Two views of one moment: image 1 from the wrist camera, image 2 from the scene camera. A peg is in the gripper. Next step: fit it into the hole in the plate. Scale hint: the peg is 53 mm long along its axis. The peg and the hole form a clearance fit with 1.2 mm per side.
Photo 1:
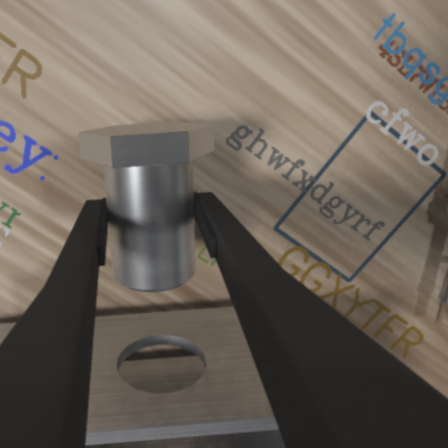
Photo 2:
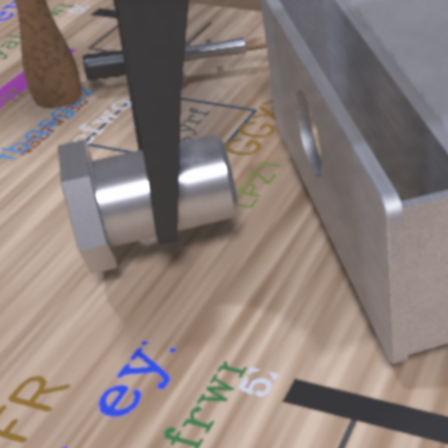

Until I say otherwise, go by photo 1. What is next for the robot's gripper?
Shift the peg 0.9 mm right and 9.1 mm closer to the camera. Then guide it straight in.
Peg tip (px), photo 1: x=154, y=275
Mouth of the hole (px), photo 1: x=161, y=361
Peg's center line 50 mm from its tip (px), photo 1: x=146, y=137
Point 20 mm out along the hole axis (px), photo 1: x=158, y=312
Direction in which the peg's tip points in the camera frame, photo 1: [0.06, 0.96, 0.27]
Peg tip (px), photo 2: x=229, y=174
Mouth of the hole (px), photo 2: x=308, y=133
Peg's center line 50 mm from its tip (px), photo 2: x=83, y=208
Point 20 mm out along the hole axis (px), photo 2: x=253, y=145
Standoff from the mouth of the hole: 29.8 mm
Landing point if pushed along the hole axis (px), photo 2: x=311, y=155
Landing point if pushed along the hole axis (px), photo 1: x=158, y=346

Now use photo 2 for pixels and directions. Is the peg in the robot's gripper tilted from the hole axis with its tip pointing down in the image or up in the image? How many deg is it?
0°

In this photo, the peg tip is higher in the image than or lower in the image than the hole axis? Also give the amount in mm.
Lower, 7.8 mm

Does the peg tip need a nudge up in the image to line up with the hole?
Yes
